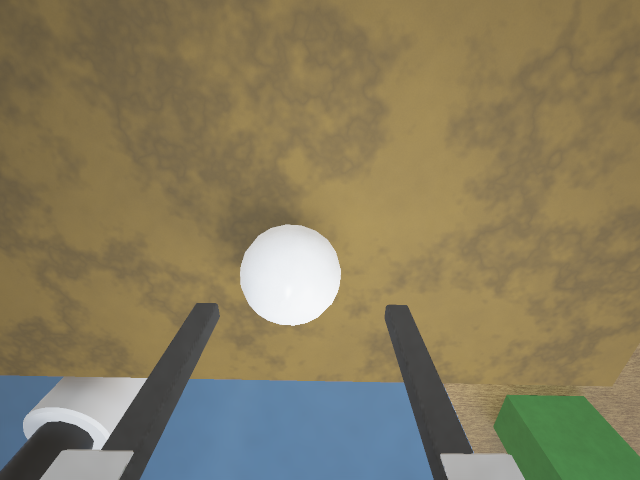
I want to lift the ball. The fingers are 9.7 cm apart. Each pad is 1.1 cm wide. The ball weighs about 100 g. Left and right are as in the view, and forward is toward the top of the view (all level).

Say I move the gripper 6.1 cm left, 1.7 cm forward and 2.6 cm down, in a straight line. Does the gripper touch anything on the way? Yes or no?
Yes

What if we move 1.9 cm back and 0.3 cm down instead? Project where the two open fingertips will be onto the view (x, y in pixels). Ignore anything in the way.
(225, 330) and (380, 332)

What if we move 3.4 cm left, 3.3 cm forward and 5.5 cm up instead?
(65, 332) and (331, 334)

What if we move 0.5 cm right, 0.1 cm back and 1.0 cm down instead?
(232, 301) and (388, 302)

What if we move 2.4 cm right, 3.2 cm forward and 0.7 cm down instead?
(258, 255) and (430, 256)
